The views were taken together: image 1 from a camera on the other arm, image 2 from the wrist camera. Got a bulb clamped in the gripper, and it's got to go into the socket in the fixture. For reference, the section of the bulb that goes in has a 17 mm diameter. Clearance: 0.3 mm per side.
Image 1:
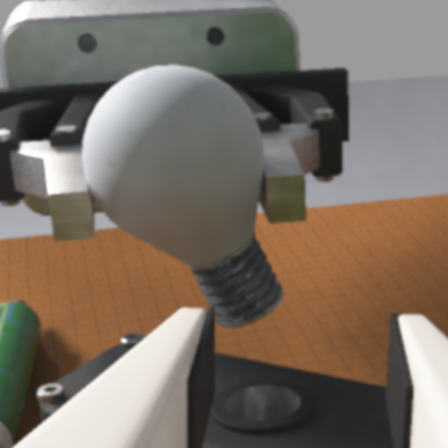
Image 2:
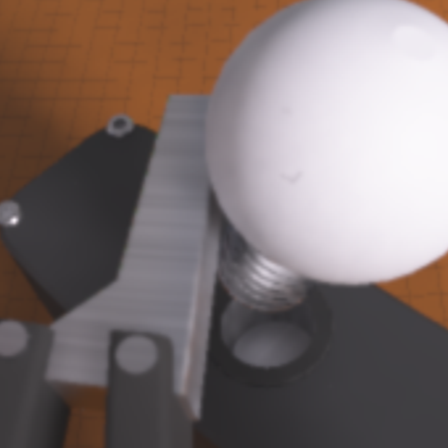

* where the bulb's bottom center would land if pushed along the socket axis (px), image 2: (274, 327)
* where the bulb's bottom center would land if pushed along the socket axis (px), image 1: (257, 402)
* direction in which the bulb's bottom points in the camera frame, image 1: [0.39, 0.81, 0.44]
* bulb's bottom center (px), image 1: (251, 308)
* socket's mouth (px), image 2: (267, 325)
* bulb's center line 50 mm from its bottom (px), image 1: (150, 110)
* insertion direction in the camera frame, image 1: [0.02, 0.91, 0.41]
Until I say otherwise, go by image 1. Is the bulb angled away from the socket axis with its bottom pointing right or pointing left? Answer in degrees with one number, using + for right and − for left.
22
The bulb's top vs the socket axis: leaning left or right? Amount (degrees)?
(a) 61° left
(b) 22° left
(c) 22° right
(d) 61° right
b
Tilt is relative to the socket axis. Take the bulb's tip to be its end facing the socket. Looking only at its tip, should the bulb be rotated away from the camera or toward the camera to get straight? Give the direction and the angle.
Toward the camera, 2°
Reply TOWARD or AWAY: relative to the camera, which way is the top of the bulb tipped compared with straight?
TOWARD
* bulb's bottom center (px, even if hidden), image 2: (263, 268)
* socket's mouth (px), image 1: (263, 402)
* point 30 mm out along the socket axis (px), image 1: (256, 284)
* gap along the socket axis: 24.0 mm
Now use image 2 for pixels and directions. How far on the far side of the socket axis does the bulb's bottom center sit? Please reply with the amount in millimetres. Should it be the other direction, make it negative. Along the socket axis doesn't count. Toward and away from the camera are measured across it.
-0.6
